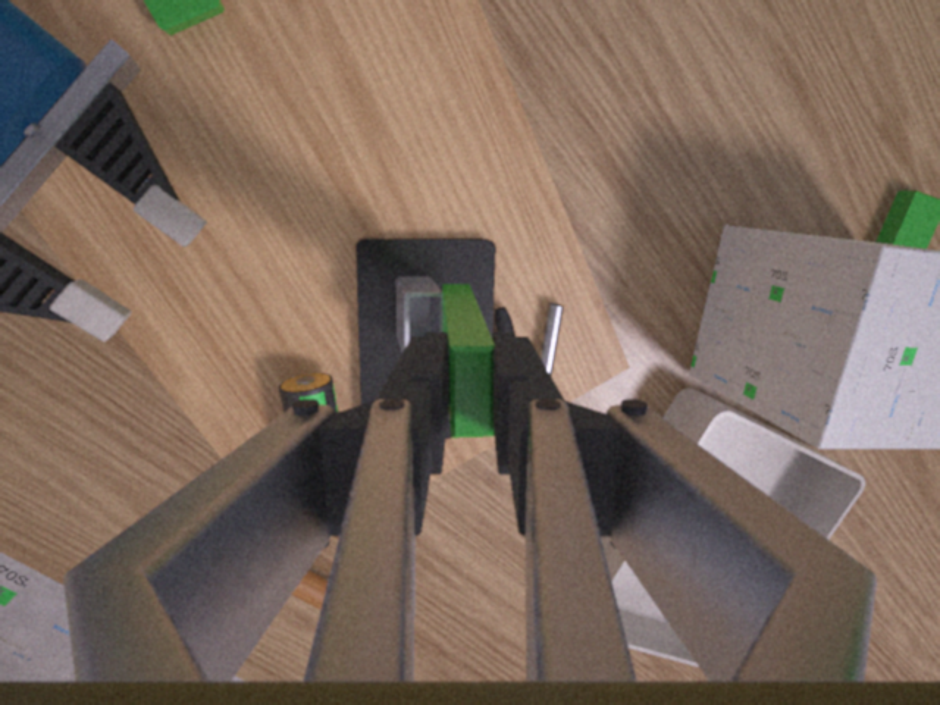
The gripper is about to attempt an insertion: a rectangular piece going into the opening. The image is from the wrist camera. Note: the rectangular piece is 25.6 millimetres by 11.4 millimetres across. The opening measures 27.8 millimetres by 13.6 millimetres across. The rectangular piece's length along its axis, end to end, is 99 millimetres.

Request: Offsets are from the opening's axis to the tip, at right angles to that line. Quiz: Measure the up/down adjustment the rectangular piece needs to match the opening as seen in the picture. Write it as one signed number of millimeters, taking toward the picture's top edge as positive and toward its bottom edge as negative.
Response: -6.7 mm
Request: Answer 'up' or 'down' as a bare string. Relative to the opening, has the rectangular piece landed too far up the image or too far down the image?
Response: up
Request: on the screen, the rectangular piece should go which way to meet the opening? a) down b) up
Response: a
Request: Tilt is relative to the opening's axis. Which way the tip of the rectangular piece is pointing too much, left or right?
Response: It points too much to the right.
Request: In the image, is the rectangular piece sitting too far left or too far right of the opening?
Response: Right
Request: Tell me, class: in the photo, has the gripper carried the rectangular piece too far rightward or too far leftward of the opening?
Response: It has carried it too far rightward.
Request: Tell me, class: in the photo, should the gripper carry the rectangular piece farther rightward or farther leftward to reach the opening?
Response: It should carry it farther leftward.
